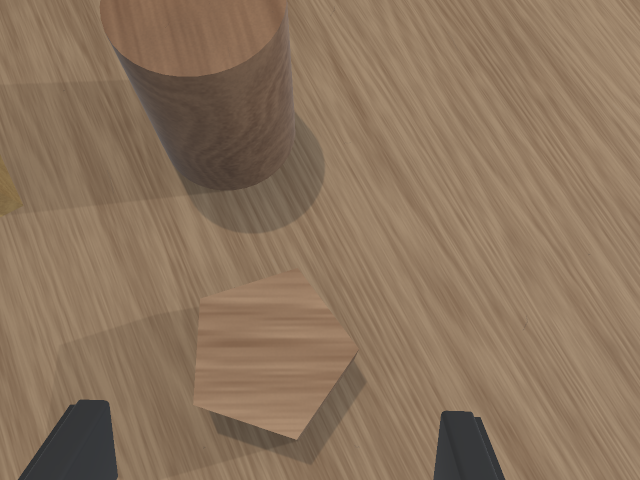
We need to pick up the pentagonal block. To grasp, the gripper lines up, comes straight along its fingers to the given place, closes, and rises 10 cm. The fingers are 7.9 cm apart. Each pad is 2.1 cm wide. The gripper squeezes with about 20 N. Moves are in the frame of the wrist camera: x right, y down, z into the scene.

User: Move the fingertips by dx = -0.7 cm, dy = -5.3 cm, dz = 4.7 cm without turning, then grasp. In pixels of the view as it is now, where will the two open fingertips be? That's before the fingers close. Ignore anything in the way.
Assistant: [146, 227] and [386, 234]

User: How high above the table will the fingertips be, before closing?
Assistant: 4.9 cm

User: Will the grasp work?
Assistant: No

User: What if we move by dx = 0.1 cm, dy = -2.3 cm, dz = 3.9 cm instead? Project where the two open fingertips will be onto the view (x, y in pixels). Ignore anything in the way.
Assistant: [161, 322] and [412, 329]

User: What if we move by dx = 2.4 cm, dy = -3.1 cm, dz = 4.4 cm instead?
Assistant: [239, 295] and [484, 302]
